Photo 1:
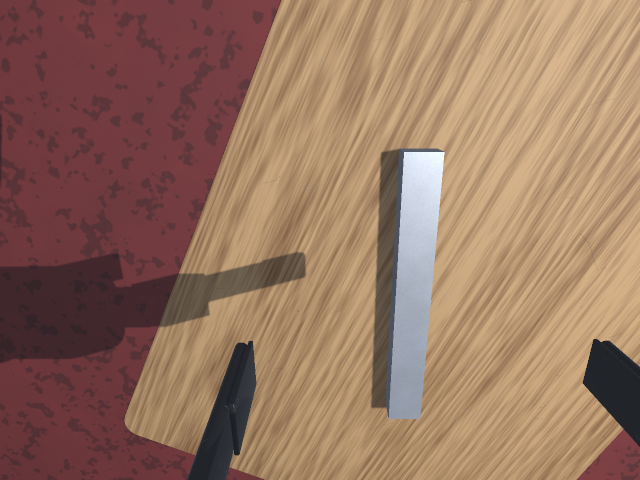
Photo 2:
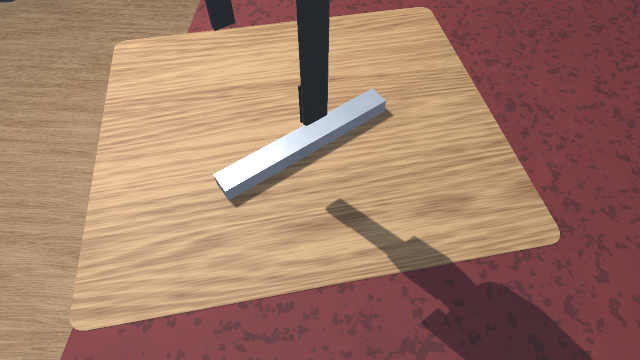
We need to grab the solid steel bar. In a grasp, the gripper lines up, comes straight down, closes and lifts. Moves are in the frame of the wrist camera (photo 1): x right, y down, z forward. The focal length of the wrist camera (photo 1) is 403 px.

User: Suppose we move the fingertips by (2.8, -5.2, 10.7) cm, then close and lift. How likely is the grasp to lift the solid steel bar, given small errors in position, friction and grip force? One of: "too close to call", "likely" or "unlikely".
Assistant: too close to call

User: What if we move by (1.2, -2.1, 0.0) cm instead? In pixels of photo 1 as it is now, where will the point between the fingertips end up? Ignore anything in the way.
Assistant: (460, 290)

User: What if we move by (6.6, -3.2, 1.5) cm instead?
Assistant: (606, 251)

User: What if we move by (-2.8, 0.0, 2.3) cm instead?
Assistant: (323, 342)

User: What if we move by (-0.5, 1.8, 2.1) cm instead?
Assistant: (391, 396)
